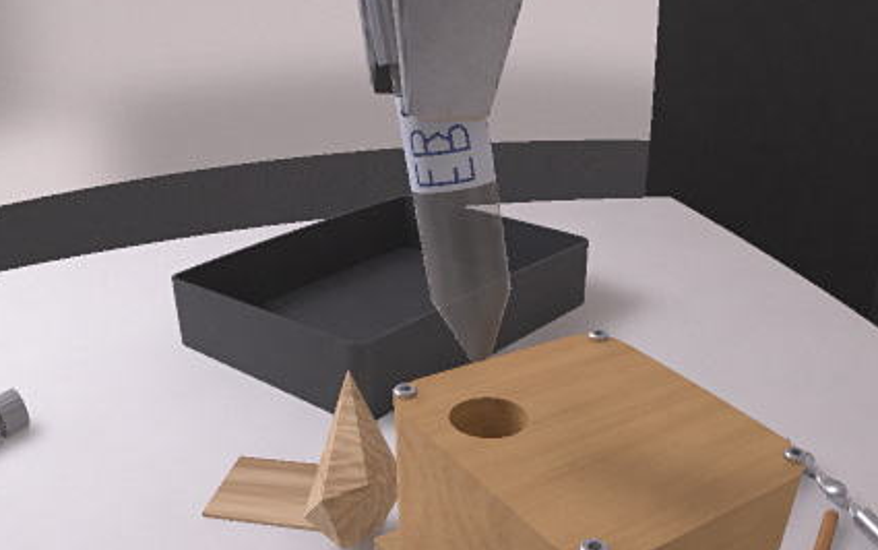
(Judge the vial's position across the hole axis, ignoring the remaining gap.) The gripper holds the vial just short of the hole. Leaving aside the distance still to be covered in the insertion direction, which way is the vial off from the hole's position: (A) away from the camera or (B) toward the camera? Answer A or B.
B
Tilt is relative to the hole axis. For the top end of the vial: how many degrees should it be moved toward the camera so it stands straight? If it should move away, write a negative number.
+4.4°
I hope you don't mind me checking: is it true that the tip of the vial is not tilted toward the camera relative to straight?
No
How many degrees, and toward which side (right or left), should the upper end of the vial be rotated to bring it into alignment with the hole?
8.9° to the right
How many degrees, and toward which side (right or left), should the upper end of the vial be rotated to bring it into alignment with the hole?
8.9° to the right
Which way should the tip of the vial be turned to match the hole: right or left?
Left
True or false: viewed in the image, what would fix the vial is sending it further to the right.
True
